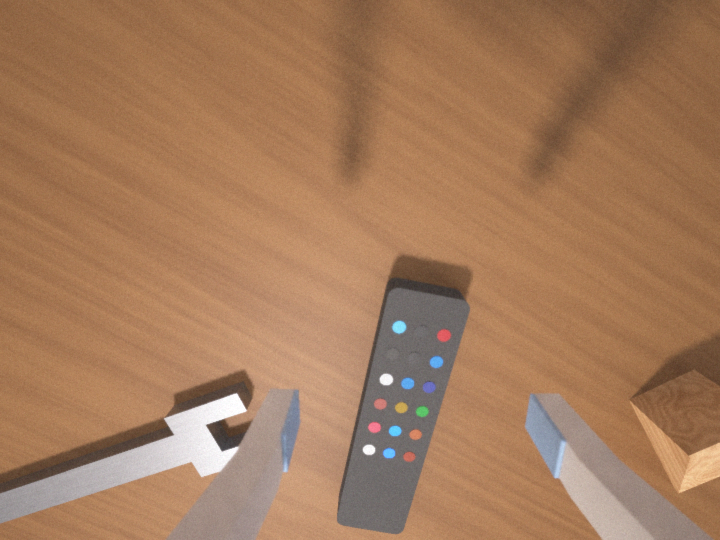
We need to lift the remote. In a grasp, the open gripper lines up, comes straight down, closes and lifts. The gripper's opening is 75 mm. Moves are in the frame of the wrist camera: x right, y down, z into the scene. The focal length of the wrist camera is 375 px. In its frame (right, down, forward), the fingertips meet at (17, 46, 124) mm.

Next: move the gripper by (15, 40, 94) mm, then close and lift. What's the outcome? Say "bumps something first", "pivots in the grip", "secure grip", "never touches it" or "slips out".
secure grip
